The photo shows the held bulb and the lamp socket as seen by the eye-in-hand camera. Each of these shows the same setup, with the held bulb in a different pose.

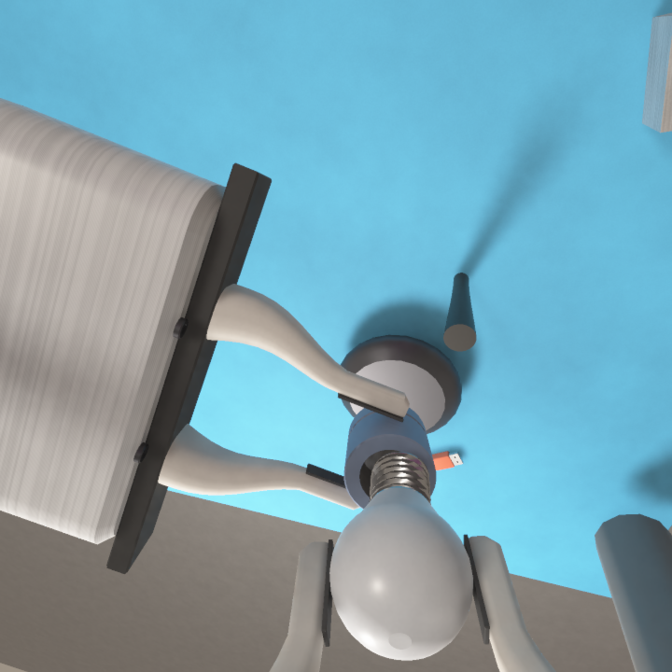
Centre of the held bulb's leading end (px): (400, 474)
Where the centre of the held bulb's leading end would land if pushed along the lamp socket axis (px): (399, 472)
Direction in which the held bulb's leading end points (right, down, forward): [0.13, -0.34, 0.93]
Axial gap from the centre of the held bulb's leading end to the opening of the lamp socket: 1.0 mm

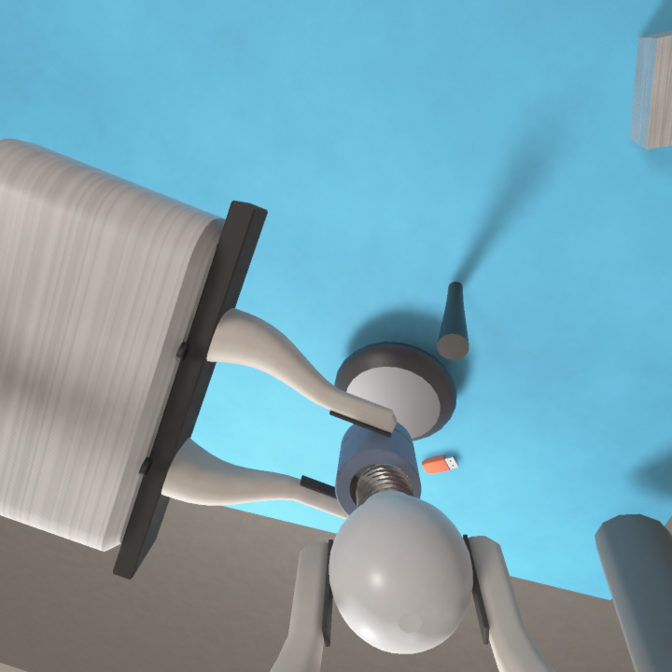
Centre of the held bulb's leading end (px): (383, 489)
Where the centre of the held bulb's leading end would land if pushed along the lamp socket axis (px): (383, 473)
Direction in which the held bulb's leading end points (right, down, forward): [0.00, -0.17, 0.99]
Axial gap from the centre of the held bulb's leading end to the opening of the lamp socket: 7.4 mm

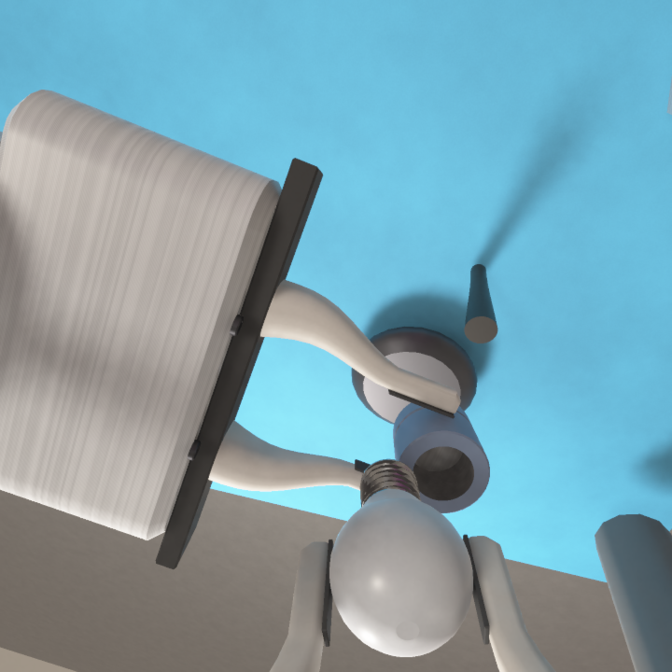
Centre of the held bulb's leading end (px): (388, 483)
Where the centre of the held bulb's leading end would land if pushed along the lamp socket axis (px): (387, 478)
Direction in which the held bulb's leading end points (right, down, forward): [0.04, -0.24, 0.97]
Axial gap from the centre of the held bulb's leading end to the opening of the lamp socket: 2.0 mm

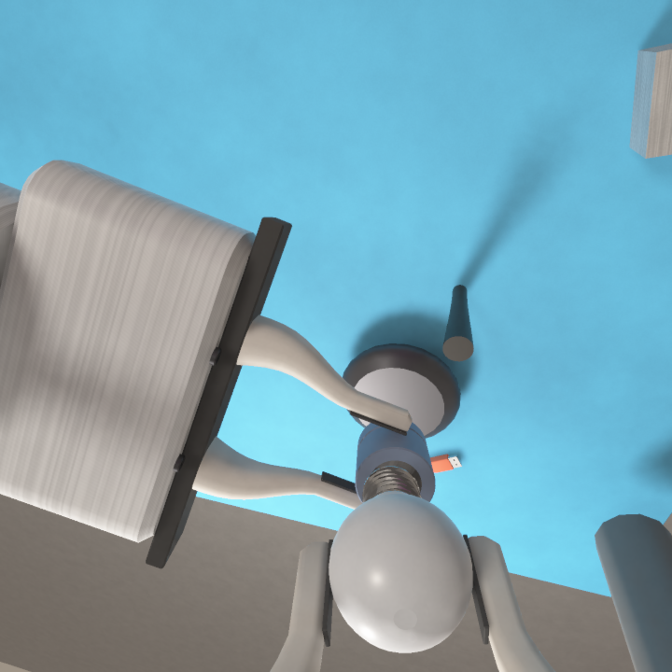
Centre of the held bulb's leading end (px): (390, 491)
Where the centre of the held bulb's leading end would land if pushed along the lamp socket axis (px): (388, 459)
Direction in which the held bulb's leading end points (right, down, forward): [0.06, -0.14, 0.99]
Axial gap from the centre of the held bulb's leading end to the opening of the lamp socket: 16.5 mm
